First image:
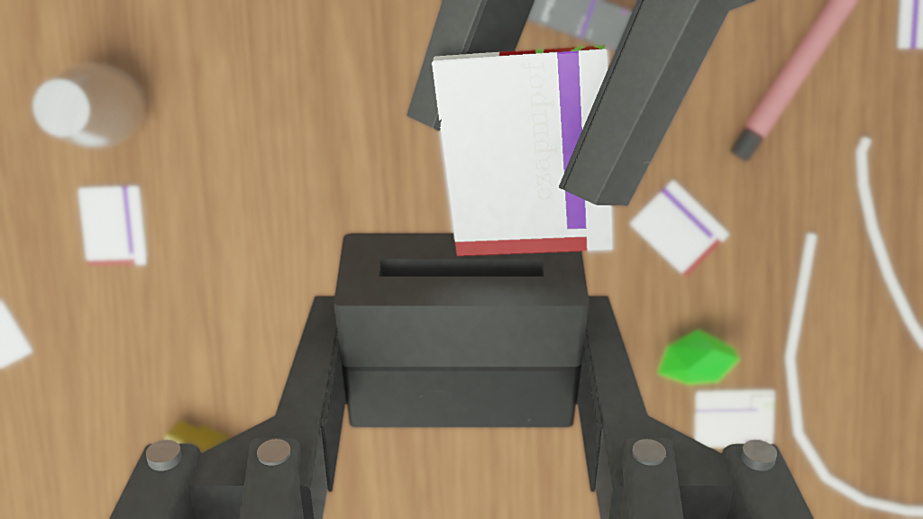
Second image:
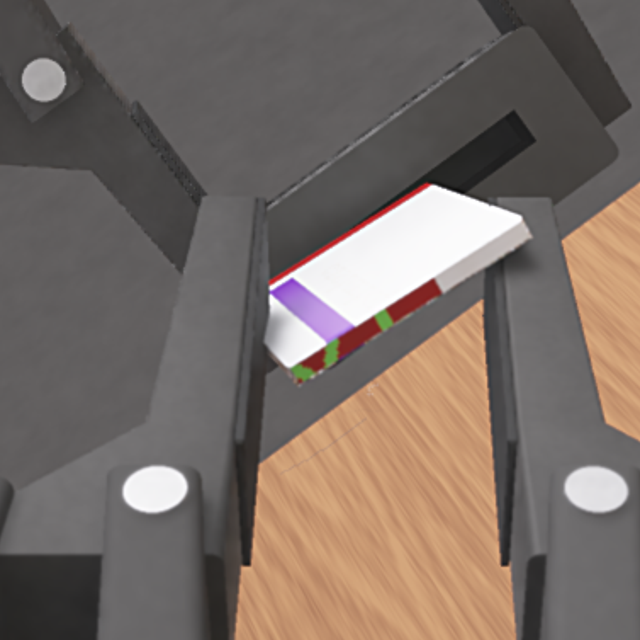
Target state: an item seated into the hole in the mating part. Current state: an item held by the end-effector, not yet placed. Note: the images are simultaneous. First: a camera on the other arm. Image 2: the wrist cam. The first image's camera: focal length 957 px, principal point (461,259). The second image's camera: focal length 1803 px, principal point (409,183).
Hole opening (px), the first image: (461,267)
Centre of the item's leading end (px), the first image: (534,250)
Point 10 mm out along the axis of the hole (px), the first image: (461,219)
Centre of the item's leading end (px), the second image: (333,252)
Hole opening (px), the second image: (426,197)
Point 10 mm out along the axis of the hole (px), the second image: (434,200)
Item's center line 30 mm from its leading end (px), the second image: (405,297)
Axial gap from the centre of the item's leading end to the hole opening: 5.0 mm
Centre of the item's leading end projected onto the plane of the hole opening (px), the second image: (332,249)
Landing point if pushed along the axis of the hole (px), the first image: (532,273)
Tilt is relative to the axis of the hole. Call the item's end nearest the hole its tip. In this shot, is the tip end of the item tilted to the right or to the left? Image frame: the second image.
It's tilted to the left.
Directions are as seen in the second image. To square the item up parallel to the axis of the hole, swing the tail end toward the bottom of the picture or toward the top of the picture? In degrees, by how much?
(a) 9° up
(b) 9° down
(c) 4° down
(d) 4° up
d
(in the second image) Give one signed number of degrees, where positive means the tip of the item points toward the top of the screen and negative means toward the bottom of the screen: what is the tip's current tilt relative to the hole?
4
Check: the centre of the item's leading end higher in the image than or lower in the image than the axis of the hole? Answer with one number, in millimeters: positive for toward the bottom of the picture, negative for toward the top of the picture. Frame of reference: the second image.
5.4
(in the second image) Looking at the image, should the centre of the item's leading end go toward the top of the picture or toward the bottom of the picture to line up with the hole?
Up
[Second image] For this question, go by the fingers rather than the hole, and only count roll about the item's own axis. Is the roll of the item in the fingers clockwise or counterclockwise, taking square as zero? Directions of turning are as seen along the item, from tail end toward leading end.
Counterclockwise
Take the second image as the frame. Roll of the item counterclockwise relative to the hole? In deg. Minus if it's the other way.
-5
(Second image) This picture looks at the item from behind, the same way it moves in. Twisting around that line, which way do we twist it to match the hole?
Counterclockwise.
